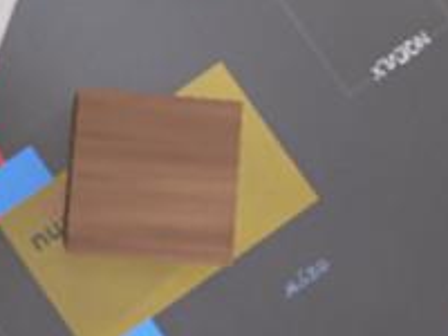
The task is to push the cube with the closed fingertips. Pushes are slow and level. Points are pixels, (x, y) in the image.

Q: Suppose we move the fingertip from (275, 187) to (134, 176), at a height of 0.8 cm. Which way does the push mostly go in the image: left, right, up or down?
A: left

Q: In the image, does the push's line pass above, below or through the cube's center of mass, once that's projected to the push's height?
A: Through it

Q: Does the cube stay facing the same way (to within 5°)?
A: Yes
